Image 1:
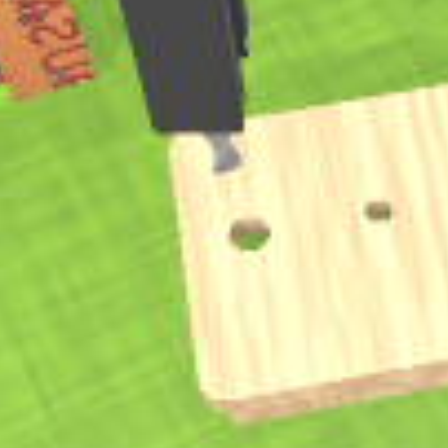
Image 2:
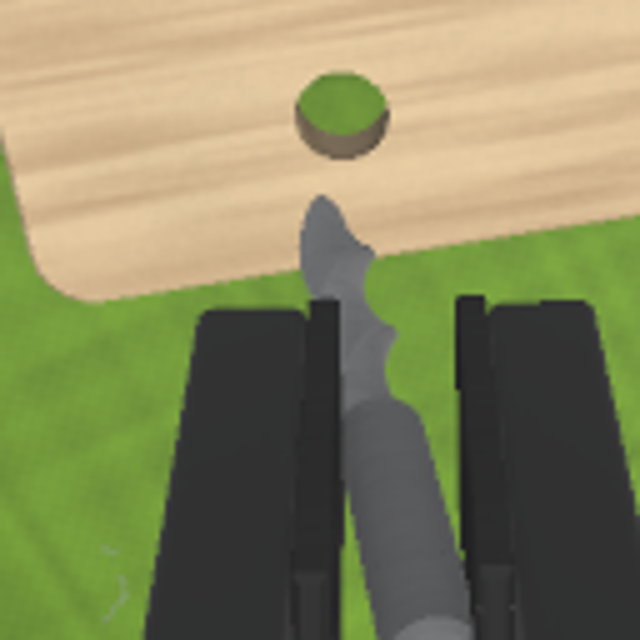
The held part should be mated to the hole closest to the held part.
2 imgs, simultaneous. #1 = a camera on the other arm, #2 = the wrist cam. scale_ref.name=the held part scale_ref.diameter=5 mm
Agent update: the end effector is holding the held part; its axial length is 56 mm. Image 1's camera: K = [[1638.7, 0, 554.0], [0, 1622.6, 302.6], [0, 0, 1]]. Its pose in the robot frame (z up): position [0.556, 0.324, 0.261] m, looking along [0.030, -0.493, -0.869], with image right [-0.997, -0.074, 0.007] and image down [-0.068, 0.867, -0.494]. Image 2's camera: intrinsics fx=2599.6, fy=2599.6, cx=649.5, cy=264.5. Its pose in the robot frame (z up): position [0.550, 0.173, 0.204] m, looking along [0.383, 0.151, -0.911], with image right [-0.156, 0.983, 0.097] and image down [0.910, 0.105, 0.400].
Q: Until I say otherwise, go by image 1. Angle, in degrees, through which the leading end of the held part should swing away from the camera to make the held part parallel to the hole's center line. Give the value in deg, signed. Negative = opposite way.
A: -6

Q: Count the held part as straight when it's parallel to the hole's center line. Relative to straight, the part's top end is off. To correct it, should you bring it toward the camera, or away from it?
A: away
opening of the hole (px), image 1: [249, 233]
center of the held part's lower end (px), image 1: [227, 165]
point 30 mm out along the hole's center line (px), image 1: [219, 132]
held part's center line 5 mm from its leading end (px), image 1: [221, 150]
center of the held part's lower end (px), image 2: [330, 228]
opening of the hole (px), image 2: [341, 116]
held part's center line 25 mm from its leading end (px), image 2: [369, 389]
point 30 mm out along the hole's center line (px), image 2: [336, 280]
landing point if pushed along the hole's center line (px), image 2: [334, 123]
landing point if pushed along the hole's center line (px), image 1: [246, 231]

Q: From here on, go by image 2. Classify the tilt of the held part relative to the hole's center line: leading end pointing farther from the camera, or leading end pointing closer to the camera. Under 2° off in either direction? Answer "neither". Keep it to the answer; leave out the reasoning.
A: neither
